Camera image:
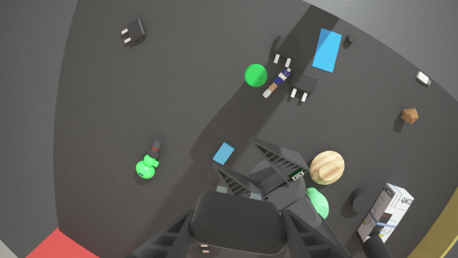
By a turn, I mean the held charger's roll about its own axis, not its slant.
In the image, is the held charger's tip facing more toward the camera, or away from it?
Away
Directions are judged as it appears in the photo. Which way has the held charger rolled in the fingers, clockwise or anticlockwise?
Clockwise
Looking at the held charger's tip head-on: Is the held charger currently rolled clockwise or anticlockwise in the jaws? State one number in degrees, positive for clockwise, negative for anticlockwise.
-13.3
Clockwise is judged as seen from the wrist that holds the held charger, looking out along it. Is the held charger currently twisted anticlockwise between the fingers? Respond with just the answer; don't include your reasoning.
No
